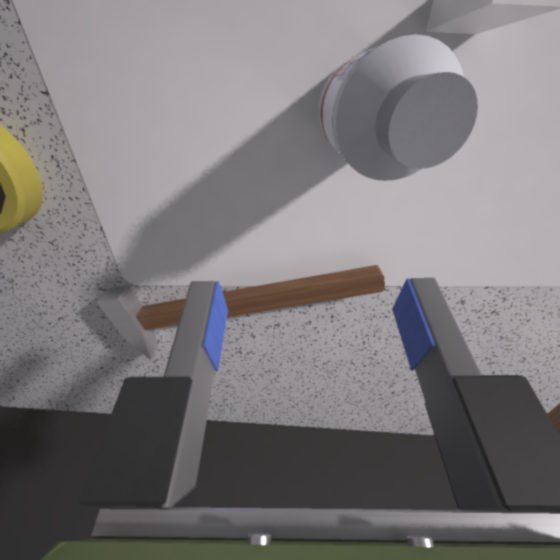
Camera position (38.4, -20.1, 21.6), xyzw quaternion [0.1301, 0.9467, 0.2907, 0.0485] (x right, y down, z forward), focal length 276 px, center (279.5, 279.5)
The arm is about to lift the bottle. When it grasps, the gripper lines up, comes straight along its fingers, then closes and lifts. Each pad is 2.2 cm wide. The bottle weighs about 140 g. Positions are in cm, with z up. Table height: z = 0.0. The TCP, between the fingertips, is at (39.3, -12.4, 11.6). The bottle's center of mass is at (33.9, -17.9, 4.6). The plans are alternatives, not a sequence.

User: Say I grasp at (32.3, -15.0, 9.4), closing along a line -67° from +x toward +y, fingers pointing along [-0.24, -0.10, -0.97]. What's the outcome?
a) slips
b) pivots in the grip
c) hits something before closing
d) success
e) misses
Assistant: c

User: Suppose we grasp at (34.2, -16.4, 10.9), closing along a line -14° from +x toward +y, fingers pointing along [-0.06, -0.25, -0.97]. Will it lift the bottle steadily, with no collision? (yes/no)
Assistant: no

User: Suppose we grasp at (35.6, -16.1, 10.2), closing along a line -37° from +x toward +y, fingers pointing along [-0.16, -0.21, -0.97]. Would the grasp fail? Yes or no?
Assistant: Yes

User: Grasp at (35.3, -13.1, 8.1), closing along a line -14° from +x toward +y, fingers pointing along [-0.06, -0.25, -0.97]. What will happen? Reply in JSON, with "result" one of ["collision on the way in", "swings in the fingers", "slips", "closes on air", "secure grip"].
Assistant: {"result": "closes on air"}

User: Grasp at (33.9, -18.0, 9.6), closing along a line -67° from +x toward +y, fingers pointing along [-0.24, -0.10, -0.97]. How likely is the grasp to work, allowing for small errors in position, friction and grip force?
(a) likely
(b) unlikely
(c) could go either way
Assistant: a

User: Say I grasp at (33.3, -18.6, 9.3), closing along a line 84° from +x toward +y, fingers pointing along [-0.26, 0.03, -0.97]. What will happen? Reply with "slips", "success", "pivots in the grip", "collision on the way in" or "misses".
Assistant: success

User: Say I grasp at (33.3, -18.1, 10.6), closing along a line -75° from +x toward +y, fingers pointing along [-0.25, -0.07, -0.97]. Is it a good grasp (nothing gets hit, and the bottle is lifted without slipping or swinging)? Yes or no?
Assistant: Yes

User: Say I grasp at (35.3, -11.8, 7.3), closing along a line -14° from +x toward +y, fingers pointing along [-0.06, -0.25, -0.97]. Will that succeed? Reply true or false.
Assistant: false

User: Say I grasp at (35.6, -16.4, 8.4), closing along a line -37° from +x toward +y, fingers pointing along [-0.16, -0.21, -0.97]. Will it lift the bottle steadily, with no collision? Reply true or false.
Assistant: false

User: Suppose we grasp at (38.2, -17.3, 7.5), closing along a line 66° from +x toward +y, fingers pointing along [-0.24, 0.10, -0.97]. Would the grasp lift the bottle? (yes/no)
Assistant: no

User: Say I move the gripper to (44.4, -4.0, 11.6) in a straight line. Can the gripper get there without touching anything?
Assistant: Yes.

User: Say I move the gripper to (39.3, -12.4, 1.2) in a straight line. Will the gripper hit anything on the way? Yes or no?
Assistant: No
